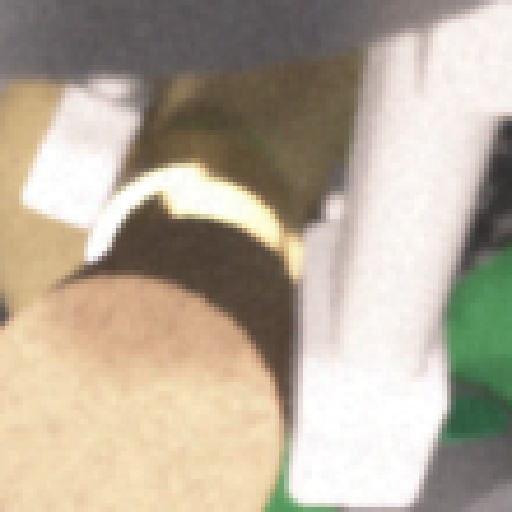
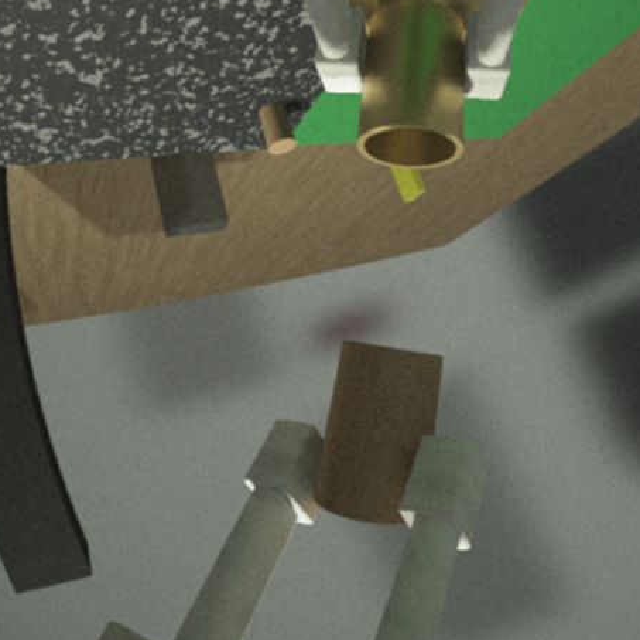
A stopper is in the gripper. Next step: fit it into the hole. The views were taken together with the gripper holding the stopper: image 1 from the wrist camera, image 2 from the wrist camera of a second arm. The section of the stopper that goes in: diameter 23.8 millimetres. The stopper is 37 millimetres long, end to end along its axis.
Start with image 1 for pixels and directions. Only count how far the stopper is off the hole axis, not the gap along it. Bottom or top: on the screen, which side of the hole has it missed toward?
top

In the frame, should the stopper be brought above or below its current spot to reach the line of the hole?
Below

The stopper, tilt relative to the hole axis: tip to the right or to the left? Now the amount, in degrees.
7.7° right

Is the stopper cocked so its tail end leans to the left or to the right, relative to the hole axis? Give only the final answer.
Left

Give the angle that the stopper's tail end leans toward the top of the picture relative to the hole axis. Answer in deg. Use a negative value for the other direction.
0.2

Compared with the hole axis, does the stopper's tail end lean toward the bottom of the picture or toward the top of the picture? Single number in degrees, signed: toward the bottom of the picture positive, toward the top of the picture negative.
-0.2
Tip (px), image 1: [192, 323]
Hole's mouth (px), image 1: [196, 272]
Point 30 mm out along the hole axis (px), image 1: [192, 327]
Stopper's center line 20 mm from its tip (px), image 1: [159, 375]
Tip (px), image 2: [393, 348]
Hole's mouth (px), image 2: [410, 148]
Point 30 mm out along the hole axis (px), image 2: [405, 263]
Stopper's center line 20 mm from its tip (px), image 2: [379, 434]
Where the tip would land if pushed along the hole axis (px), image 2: [402, 139]
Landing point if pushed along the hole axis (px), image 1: [198, 230]

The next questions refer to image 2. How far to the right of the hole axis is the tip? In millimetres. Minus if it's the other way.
-2

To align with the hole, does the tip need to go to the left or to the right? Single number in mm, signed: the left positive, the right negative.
-2
